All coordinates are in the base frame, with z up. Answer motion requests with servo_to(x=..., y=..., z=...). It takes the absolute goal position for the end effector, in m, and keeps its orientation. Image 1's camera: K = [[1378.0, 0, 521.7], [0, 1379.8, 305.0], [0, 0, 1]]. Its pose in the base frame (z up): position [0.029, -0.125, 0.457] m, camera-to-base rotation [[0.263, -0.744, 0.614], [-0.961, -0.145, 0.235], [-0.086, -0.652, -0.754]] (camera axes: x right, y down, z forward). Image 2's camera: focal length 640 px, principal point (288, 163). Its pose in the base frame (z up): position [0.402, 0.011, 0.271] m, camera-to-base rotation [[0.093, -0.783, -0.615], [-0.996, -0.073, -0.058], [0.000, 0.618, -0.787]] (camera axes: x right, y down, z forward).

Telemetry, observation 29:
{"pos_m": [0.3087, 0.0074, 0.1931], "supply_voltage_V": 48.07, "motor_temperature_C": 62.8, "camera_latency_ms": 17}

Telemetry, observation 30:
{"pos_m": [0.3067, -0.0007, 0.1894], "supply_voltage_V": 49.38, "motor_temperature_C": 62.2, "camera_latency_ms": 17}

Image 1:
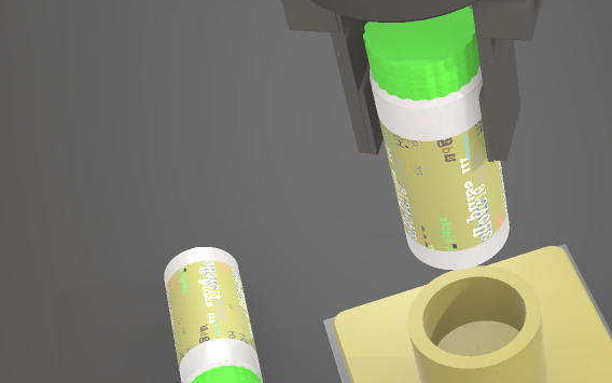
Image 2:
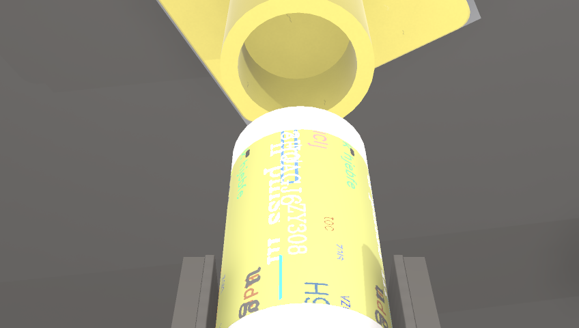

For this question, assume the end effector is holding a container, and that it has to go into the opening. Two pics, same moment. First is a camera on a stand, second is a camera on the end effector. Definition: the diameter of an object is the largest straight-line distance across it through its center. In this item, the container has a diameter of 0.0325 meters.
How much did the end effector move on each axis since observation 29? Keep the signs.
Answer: [-0.0020, -0.0081, -0.0037]
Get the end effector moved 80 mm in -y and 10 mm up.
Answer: servo_to(x=0.3067, y=-0.0807, z=0.1994)
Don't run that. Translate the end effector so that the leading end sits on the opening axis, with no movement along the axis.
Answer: servo_to(x=0.3079, y=-0.0006, z=0.1894)
